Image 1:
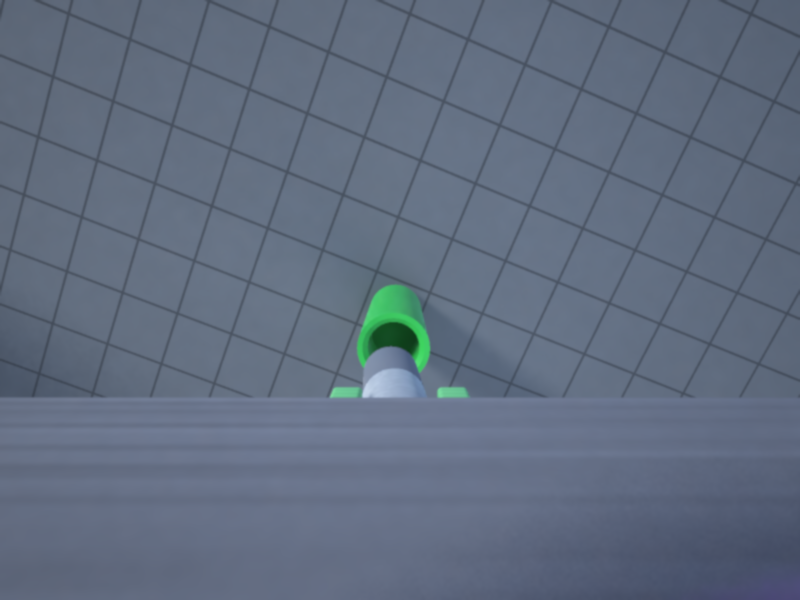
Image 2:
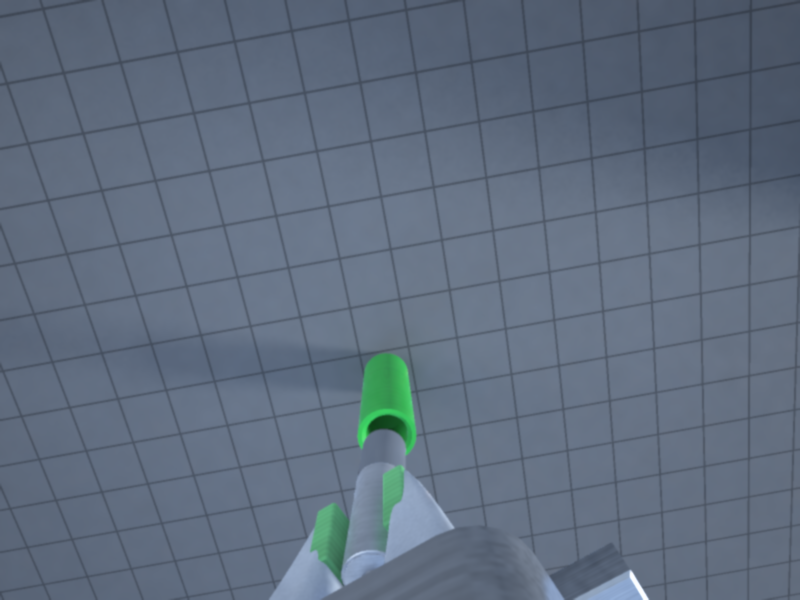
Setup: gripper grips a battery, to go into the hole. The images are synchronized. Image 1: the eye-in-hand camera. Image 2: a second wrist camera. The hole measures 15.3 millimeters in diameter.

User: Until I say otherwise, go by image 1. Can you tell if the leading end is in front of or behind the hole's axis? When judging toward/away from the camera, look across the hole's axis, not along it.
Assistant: behind
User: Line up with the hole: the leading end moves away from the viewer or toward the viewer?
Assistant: toward
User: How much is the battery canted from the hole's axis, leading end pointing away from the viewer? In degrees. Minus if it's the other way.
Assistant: 0
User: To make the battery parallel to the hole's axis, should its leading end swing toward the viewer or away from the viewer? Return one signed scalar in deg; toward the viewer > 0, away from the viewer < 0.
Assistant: 0
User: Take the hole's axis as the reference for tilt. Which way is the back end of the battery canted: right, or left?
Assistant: It's canted right.
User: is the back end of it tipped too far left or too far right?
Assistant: right
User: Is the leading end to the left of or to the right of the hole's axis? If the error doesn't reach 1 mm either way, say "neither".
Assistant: neither
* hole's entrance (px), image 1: (393, 348)
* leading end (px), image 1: (390, 372)
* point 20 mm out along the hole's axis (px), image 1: (392, 371)
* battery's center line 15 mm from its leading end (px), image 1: (393, 393)
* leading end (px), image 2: (384, 447)
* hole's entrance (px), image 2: (387, 435)
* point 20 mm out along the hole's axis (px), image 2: (387, 468)
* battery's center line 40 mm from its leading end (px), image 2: (375, 542)
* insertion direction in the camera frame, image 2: [-0.04, -0.23, 0.97]
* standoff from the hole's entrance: 12.4 mm
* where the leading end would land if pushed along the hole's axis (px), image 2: (384, 428)
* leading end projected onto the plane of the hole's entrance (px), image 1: (391, 358)
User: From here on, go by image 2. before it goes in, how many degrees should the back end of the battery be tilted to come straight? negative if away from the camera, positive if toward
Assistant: +2°
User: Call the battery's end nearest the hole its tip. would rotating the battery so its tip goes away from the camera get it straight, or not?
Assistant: yes
